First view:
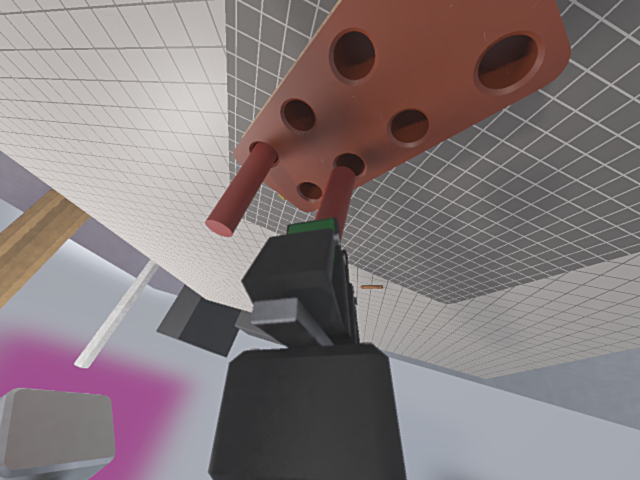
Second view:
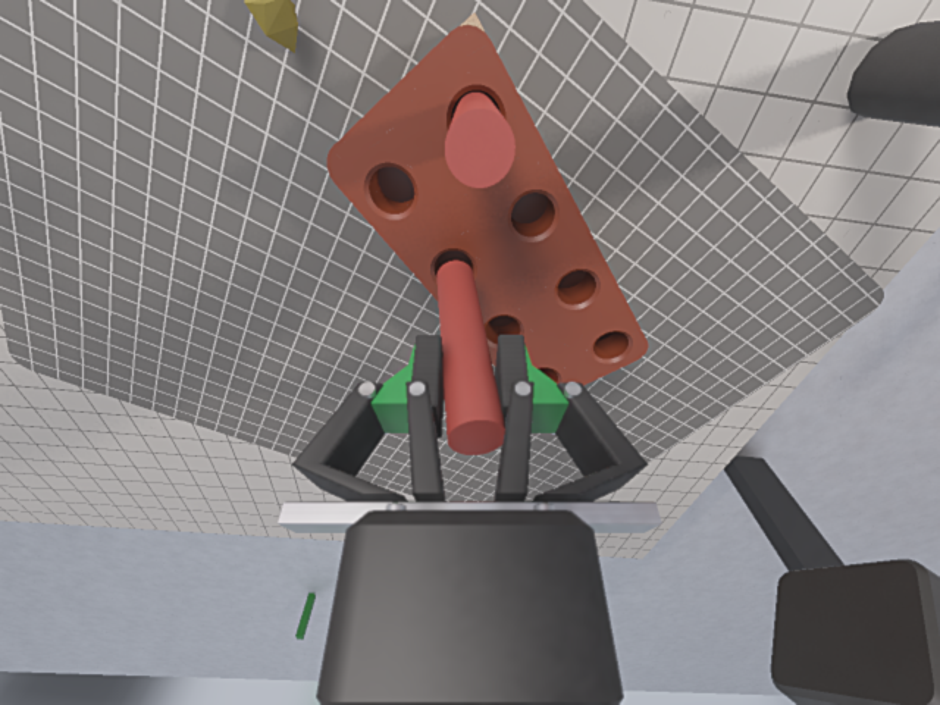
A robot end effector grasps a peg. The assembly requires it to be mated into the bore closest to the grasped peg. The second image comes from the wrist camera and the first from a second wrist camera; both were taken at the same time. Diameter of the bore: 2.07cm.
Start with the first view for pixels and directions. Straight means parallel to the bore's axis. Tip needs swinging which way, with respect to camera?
Toward the camera.

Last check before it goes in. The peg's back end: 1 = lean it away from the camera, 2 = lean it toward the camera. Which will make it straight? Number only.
1

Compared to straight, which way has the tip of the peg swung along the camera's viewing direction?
Away from the camera

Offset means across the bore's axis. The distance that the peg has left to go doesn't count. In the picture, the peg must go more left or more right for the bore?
More right

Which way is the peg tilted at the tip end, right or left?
Left

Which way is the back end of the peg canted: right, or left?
It's canted right.
